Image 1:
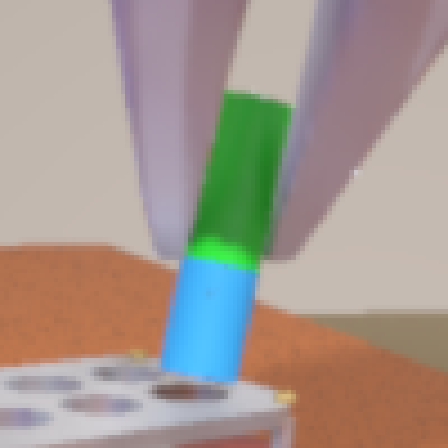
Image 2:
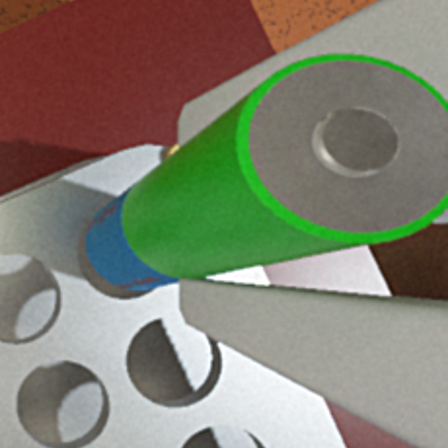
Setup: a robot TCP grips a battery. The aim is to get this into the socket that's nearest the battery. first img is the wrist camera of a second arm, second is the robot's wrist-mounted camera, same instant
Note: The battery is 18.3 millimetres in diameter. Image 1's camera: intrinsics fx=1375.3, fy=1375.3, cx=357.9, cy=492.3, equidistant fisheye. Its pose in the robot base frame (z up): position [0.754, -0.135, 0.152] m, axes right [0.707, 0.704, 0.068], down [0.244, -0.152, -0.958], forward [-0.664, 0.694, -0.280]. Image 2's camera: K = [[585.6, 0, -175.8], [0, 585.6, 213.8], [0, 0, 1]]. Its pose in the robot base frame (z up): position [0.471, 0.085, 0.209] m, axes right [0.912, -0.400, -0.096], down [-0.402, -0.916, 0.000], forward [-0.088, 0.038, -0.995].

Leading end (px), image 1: (197, 376)
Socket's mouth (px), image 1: (187, 392)
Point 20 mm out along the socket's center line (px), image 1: (191, 306)
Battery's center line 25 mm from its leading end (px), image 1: (219, 269)
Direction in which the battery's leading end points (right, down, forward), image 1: [-0.20, 0.97, 0.11]
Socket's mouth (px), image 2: (124, 254)
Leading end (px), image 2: (134, 244)
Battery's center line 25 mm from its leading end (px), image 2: (182, 221)
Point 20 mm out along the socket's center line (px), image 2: (173, 261)
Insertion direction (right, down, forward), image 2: [0.10, 0.00, 1.00]
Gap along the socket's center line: 3.7 mm
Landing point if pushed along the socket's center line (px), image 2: (126, 243)
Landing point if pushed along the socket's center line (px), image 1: (197, 392)
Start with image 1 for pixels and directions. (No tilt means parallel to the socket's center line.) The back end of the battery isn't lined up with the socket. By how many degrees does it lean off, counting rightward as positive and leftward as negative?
+9°
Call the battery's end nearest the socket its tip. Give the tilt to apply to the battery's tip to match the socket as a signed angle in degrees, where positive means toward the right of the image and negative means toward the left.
+9°
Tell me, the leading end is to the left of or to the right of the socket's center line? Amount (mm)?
2.2 mm right
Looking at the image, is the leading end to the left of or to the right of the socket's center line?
Right
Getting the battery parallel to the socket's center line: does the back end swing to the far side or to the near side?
Near side
